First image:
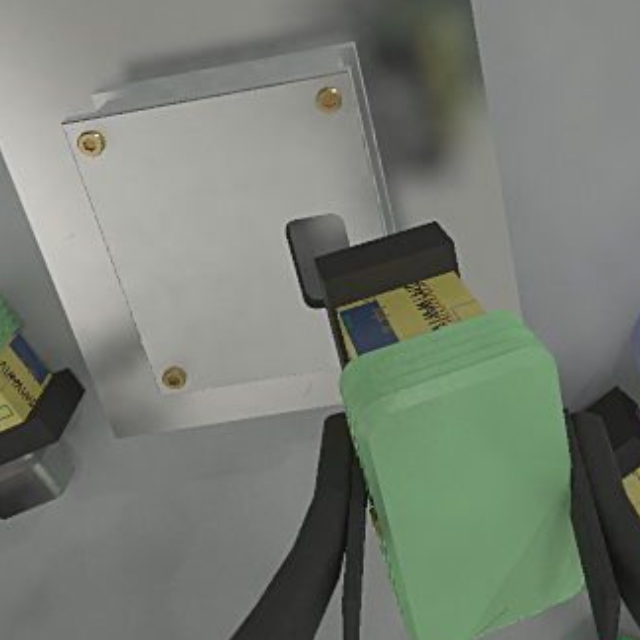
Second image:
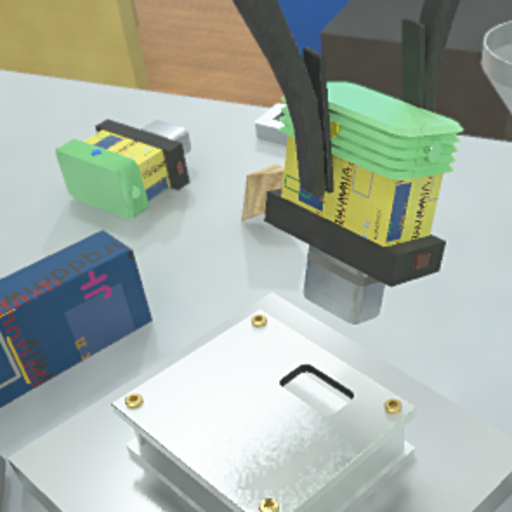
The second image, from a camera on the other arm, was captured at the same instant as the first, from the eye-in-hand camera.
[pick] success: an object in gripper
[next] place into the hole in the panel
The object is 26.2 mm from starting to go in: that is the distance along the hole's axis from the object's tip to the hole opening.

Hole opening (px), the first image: (323, 262)
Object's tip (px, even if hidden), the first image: (376, 312)
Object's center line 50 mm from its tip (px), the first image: (457, 464)
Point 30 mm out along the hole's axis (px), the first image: (310, 335)
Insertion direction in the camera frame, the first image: [0.00, -0.38, 0.93]
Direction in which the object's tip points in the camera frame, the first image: [-0.28, -0.29, 0.91]
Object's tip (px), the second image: (340, 306)
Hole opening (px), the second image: (316, 388)
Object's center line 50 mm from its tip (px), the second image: (366, 145)
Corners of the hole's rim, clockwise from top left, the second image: (275, 382), (305, 360), (358, 394), (327, 418)
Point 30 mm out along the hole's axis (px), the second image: (310, 318)
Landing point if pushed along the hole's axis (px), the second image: (343, 366)
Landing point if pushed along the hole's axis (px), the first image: (379, 251)
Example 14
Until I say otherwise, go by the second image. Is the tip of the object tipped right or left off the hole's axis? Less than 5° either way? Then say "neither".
Left
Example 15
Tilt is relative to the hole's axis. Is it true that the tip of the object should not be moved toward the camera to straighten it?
Yes
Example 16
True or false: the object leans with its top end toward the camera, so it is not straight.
False
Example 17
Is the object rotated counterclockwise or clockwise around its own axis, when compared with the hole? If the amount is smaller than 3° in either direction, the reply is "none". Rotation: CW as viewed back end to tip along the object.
none
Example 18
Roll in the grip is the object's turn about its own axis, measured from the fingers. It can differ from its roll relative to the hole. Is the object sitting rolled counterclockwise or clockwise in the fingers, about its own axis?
Counterclockwise
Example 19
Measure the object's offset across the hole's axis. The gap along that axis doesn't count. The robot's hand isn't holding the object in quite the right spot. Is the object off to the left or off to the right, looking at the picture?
It's off to the right.
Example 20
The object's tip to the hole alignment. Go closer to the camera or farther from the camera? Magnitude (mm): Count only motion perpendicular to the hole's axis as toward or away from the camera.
Closer, 10 mm
